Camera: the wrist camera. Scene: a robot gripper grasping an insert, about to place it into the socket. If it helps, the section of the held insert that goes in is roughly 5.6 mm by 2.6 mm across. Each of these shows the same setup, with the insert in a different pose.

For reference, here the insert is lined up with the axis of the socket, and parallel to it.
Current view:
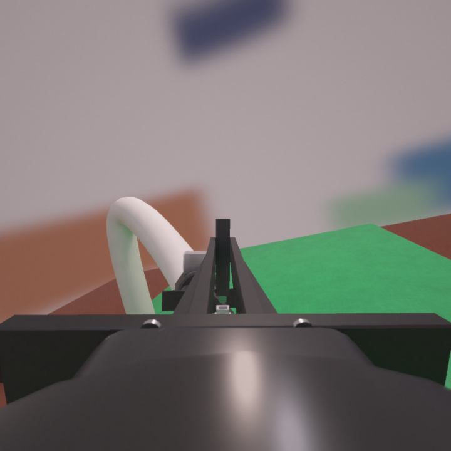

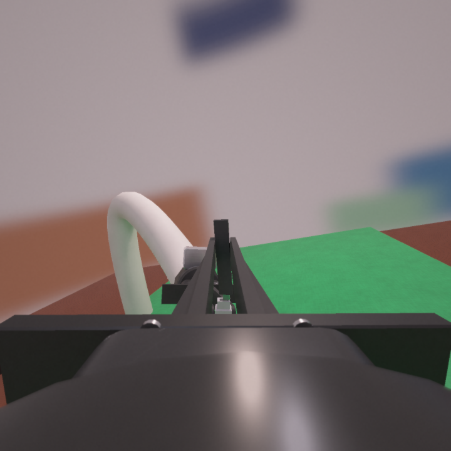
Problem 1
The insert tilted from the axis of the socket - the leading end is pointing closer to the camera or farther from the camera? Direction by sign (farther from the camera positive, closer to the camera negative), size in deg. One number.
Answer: 5
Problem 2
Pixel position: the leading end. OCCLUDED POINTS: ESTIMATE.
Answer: [226, 299]
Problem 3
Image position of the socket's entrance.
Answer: [223, 299]
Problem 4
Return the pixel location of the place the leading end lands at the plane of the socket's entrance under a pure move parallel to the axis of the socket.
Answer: [226, 300]
